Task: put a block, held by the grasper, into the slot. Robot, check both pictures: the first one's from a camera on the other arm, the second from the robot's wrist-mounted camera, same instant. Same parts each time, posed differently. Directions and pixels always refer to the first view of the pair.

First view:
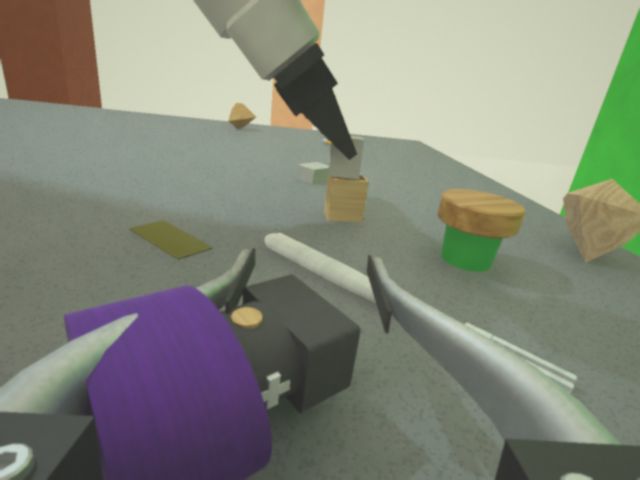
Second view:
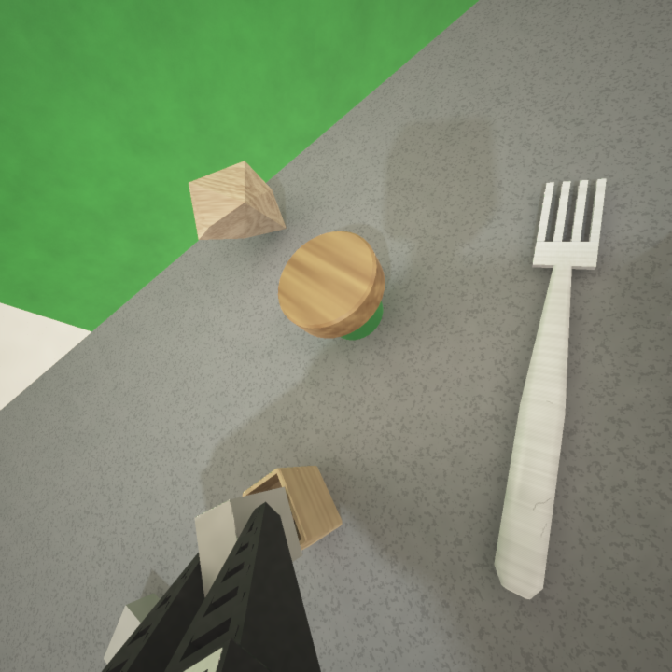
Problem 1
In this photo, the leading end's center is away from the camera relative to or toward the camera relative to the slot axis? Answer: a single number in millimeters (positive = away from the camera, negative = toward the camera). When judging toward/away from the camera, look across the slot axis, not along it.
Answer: -1.9

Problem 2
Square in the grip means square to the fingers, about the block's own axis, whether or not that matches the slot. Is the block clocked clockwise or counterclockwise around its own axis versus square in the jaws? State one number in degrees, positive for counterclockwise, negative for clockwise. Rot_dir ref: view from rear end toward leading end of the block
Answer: -8

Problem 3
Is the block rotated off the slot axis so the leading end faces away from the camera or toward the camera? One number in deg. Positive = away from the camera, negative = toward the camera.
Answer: -2

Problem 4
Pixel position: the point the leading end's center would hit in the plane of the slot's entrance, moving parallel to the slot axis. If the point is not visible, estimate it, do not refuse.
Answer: (343, 176)

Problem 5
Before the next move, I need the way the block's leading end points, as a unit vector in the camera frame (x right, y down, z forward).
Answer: [-0.08, 0.93, 0.37]

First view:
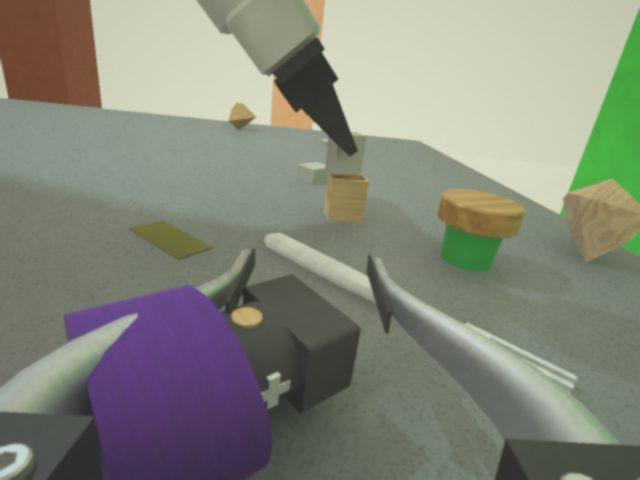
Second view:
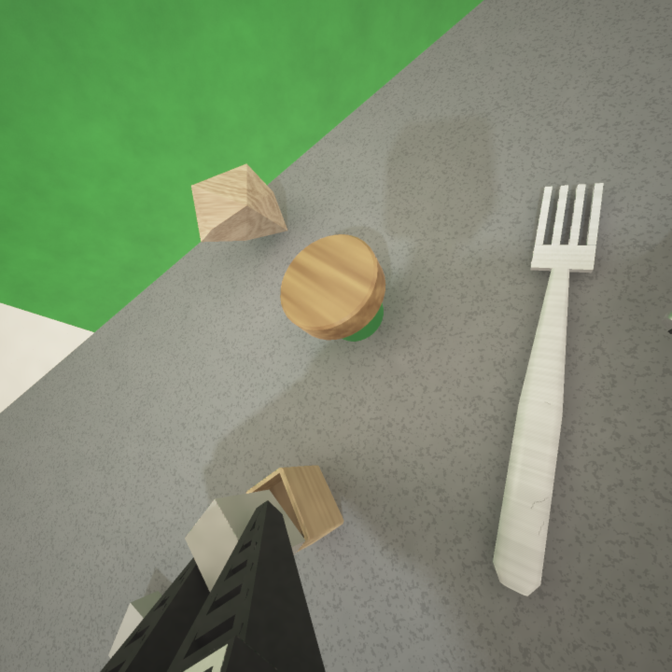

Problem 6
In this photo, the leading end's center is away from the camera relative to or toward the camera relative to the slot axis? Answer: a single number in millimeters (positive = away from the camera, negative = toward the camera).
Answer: -0.8

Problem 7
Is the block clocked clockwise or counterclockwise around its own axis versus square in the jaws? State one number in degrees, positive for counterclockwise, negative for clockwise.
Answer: 17

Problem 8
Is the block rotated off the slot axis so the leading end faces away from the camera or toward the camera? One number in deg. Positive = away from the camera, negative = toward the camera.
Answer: 0

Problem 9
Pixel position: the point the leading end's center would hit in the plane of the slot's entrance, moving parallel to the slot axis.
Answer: (342, 176)

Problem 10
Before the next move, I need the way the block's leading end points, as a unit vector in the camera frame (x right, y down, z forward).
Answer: [-0.11, 0.91, 0.40]

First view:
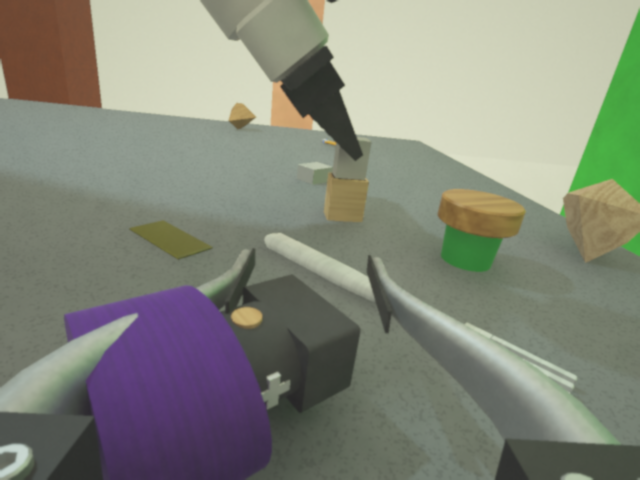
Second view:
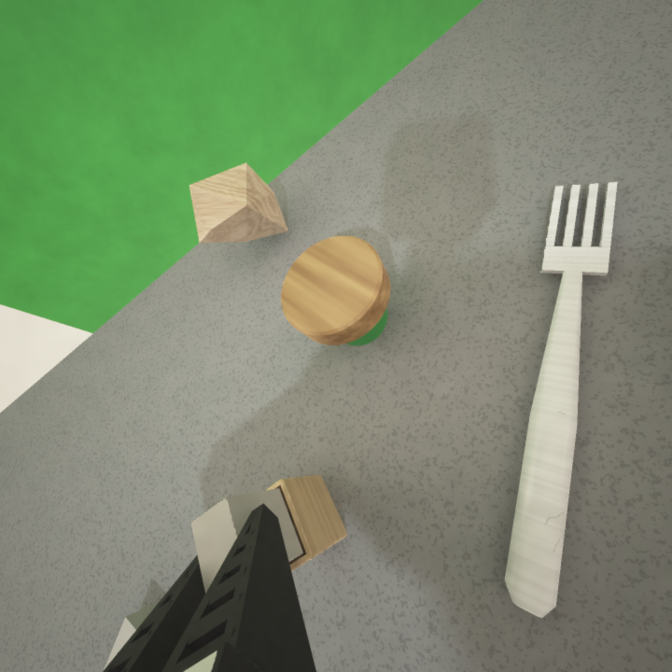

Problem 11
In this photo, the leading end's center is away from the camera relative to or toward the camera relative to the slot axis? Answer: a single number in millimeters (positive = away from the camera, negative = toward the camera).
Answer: 0.0

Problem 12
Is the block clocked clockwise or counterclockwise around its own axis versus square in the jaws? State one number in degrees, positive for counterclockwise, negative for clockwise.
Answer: 0

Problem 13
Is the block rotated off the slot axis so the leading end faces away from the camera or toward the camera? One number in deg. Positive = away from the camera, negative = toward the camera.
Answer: 0

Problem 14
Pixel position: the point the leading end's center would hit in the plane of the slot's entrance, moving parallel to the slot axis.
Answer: (348, 176)

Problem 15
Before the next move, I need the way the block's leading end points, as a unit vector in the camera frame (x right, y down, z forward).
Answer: [-0.11, 0.91, 0.40]
